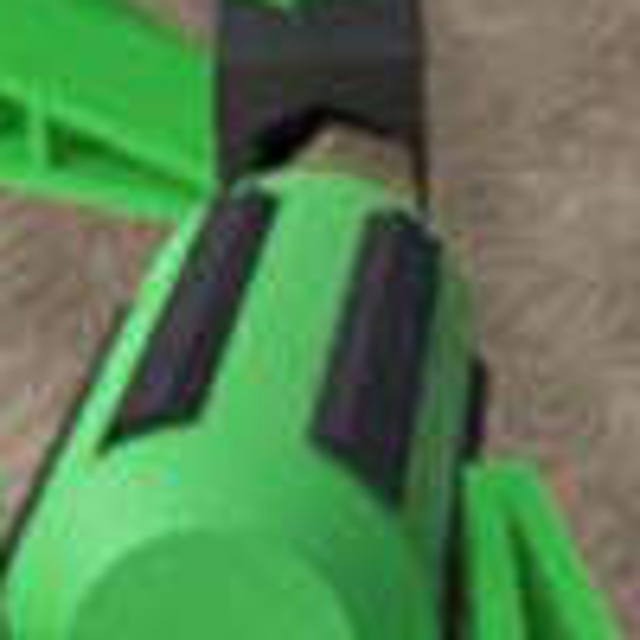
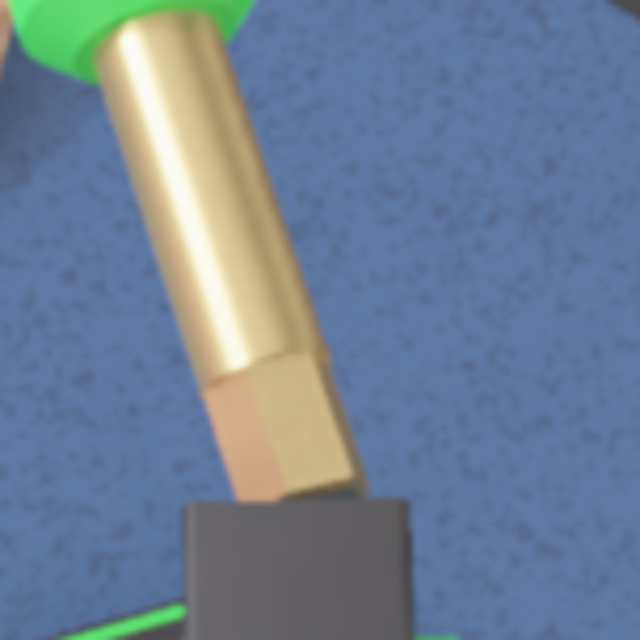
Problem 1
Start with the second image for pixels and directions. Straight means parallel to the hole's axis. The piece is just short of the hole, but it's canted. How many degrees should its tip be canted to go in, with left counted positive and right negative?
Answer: +16°

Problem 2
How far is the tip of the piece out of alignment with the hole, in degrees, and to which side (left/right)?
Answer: 16 degrees, right

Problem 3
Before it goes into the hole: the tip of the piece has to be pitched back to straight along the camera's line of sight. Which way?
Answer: Toward the lens

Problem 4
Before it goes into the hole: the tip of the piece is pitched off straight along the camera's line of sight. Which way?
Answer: Away from the lens

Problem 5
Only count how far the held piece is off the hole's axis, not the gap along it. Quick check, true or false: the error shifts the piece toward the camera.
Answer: False

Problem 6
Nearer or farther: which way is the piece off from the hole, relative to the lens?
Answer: Farther

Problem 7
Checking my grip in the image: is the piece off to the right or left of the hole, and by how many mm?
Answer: Right, 1 mm

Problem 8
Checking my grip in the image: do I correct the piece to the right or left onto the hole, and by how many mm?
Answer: Left, 1 mm

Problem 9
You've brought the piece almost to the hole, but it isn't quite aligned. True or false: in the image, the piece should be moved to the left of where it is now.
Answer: True
